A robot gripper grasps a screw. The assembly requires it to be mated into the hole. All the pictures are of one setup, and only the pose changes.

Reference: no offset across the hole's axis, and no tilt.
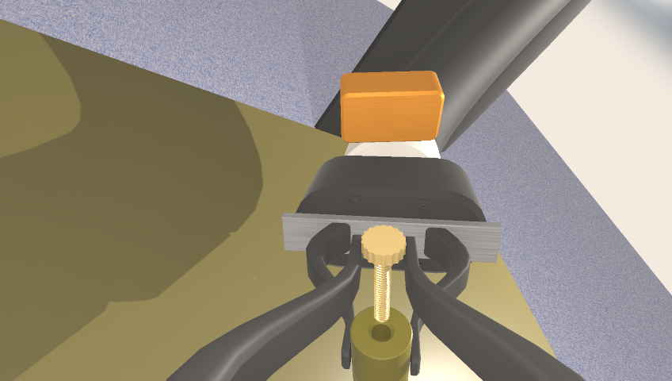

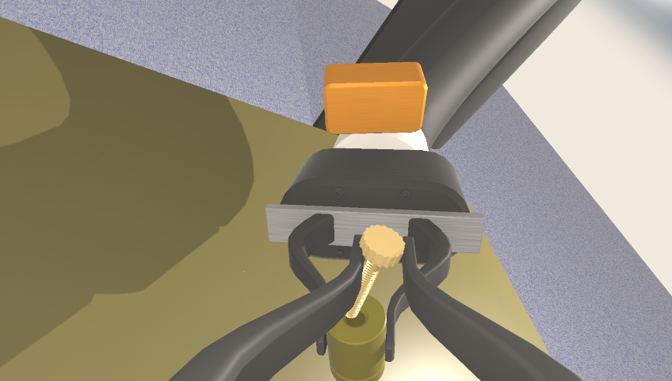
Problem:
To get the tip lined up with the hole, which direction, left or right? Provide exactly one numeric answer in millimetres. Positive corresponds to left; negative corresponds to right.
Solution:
-1.6
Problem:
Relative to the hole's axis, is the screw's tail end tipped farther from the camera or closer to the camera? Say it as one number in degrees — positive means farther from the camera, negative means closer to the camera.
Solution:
-2
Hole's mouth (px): (355, 316)

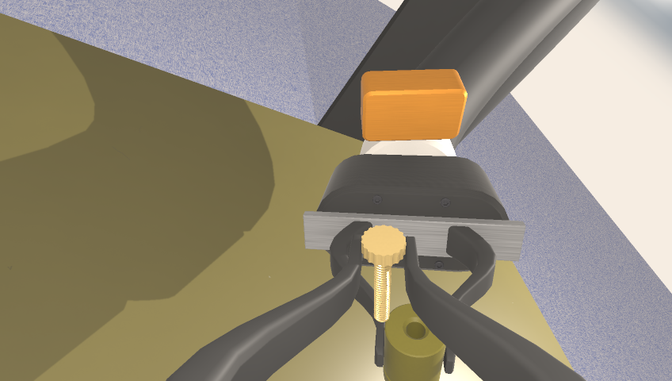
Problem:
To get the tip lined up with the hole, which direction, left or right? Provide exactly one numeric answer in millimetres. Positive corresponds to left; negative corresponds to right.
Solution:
-11.1
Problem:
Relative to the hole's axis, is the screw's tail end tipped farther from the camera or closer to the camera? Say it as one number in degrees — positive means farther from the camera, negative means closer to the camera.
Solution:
0
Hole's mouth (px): (416, 328)

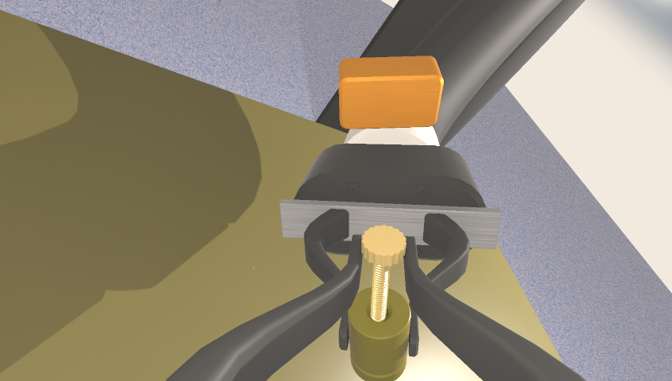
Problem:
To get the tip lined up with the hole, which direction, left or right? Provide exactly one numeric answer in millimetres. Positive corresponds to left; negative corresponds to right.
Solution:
-0.3
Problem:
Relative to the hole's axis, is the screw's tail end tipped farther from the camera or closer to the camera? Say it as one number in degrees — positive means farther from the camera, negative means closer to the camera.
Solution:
0
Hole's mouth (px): (379, 310)

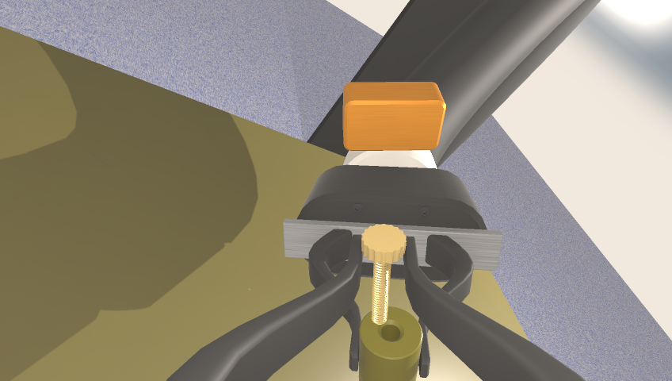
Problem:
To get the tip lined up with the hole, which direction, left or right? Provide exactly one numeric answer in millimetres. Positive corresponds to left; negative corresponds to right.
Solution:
-3.9
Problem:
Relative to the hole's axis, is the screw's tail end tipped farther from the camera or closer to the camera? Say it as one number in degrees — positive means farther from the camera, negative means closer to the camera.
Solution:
0
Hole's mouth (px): (390, 330)

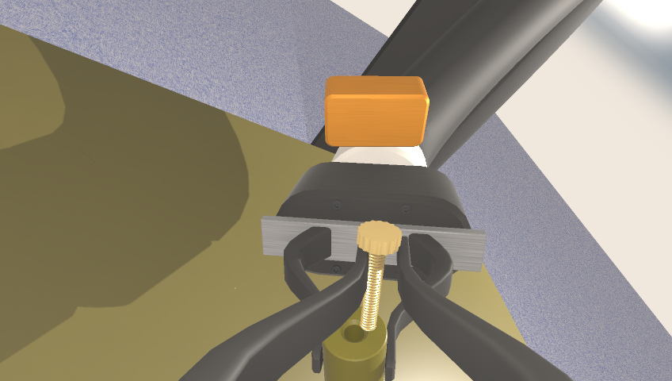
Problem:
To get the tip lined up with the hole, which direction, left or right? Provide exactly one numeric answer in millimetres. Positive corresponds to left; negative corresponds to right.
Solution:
4.1
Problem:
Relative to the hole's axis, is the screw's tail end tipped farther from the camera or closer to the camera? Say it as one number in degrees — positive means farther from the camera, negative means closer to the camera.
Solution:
10
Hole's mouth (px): (354, 330)

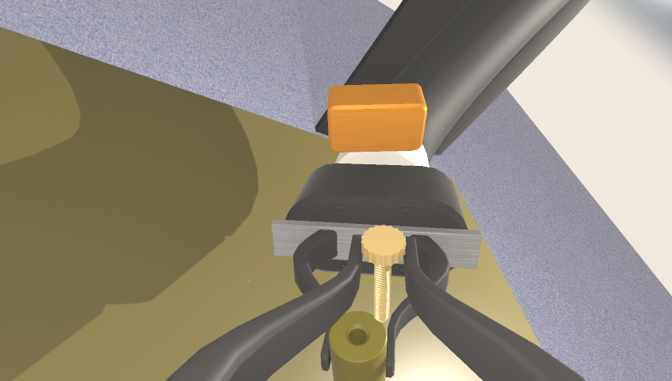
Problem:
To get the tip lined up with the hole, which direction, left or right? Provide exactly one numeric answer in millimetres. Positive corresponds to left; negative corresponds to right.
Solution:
7.9
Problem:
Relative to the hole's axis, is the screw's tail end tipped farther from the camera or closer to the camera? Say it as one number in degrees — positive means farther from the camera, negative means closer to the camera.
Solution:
0
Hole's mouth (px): (357, 334)
